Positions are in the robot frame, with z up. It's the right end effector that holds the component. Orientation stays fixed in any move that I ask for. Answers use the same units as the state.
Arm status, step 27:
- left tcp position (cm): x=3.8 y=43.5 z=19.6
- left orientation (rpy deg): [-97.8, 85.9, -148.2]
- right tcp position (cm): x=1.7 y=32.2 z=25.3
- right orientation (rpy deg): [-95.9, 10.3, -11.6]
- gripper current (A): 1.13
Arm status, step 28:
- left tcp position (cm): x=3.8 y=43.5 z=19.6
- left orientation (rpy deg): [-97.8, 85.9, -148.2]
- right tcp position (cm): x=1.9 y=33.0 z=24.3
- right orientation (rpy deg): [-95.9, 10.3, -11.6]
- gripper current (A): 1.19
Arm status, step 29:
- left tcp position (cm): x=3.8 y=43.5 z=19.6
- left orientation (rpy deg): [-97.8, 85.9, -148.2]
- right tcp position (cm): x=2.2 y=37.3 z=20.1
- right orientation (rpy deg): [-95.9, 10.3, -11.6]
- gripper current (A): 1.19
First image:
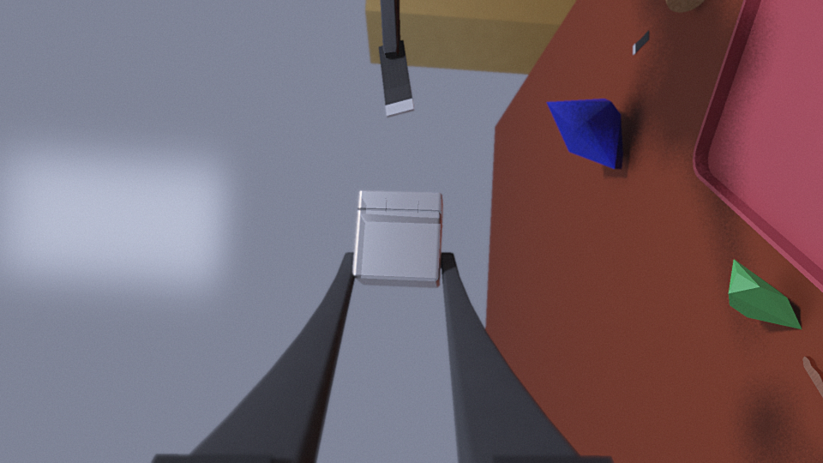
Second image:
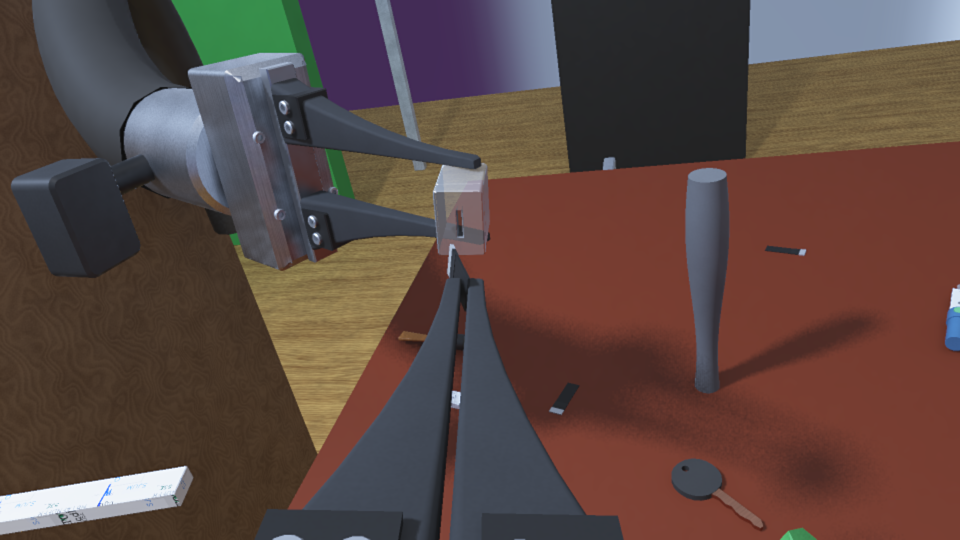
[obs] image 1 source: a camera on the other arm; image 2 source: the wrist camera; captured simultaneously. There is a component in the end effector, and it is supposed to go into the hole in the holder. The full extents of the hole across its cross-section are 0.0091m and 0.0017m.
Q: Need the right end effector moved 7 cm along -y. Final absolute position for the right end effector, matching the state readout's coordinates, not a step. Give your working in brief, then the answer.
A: Now at x=2.2 y=37.3 z=20.1
Move by x=0.0 y=-7.0 z=0.0
x: 2.2 + 0.0 = 2.2
y: 37.3 - 7.0 = 30.3
z: 20.1 + 0.0 = 20.1
=> x=2.2 y=30.3 z=20.1
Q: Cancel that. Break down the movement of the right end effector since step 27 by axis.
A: x=0.5 y=5.1 z=-5.2
